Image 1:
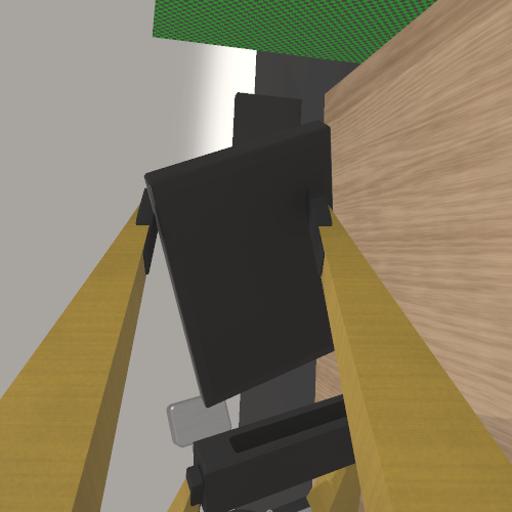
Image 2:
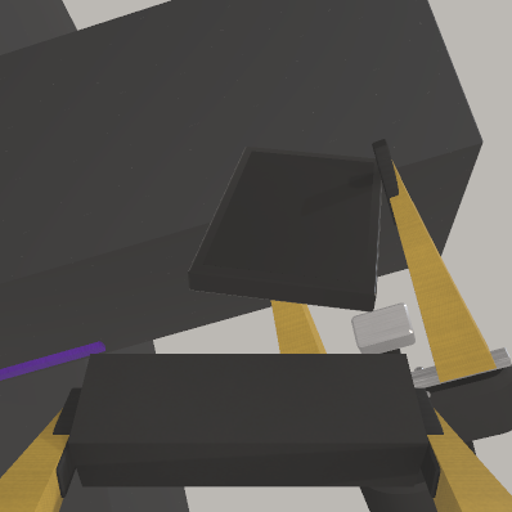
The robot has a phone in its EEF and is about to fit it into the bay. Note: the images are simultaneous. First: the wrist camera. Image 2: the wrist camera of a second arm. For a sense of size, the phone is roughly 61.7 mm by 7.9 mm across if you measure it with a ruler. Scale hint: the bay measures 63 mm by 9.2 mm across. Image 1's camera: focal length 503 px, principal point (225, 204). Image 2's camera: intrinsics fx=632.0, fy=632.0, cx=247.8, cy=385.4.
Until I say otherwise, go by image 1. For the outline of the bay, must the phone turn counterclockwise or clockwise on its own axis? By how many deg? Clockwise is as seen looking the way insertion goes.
0.9 degrees clockwise

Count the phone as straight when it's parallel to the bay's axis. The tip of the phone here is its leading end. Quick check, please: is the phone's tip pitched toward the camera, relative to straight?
No

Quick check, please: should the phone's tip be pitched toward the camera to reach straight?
Yes

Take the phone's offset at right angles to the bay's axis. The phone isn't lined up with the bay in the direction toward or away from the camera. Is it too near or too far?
Too near

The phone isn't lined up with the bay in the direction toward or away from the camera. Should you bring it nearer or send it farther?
Farther

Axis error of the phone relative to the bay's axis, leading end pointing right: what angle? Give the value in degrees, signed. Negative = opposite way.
6.9

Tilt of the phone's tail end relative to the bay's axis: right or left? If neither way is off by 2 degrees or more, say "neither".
Left

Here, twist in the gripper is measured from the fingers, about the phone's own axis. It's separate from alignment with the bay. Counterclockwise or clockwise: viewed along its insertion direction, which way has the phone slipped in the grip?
It has slipped counterclockwise in the grip.

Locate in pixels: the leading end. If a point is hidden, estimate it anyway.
(270, 372)

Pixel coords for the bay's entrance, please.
(293, 425)

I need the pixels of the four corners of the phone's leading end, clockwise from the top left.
(201, 395), (327, 339), (336, 349), (207, 407)

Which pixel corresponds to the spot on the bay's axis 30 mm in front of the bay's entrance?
(297, 377)

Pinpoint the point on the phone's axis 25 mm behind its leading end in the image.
(264, 330)

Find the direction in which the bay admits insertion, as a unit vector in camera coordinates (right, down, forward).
[0.00, 0.91, 0.42]

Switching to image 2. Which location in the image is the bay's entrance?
(229, 374)

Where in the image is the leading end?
(279, 292)

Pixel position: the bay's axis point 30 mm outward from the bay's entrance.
(231, 305)

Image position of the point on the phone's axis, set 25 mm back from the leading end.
(289, 253)

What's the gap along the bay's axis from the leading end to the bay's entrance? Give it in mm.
42 mm

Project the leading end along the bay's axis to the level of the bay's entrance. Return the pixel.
(284, 383)

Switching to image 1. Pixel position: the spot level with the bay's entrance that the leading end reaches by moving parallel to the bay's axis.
(266, 441)
